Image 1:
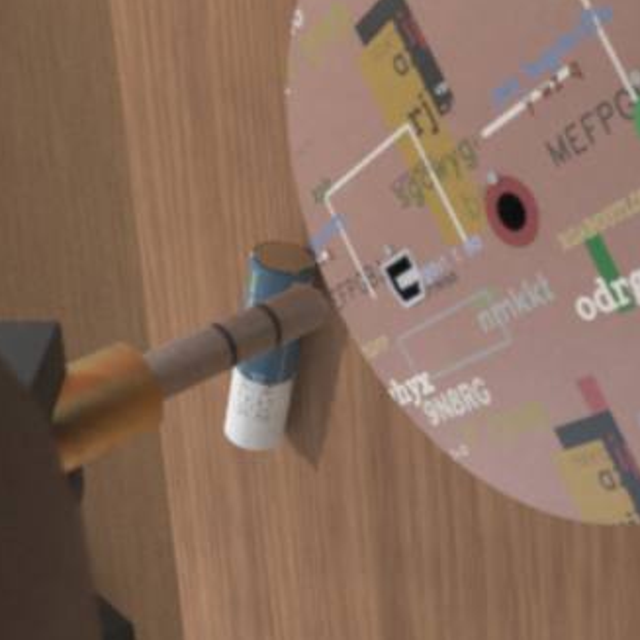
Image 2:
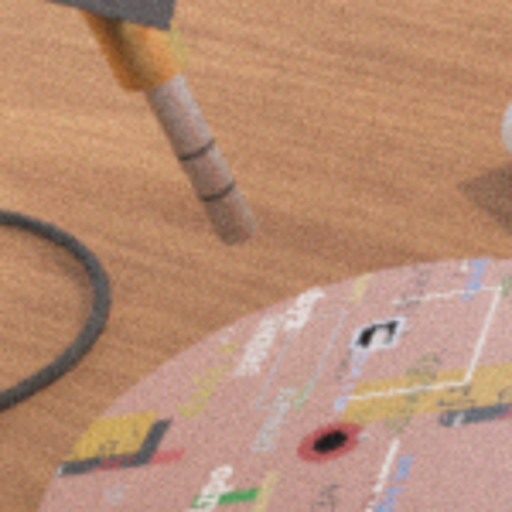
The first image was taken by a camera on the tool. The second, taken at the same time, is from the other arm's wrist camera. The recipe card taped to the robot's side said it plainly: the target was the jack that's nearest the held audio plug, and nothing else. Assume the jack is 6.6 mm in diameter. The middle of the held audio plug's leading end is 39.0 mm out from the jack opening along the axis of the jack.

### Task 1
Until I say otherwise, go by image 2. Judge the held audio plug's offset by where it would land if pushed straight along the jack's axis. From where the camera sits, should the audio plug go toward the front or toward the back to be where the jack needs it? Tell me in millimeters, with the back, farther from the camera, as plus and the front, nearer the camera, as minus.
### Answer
-1.7 mm
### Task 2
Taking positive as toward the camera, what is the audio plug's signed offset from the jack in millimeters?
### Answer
-1.7 mm
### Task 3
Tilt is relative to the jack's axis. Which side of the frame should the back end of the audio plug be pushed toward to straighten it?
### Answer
Right
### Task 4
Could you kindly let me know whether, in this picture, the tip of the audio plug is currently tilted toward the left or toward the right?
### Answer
The tip is tilted toward the right.
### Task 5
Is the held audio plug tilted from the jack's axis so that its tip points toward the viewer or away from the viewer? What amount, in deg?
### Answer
Away, 3 degrees
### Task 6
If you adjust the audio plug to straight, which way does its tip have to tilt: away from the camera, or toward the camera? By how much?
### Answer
Toward the camera, 3 degrees
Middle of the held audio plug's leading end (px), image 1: [315, 302]
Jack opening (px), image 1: [511, 211]
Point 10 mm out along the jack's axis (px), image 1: [465, 230]
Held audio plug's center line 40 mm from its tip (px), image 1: [64, 419]
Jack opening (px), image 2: [330, 442]
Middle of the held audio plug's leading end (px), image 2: [241, 238]
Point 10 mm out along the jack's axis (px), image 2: [309, 393]
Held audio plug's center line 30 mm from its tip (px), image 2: [154, 70]
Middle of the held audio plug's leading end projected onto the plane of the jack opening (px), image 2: [325, 438]
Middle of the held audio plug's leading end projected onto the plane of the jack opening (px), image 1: [510, 222]
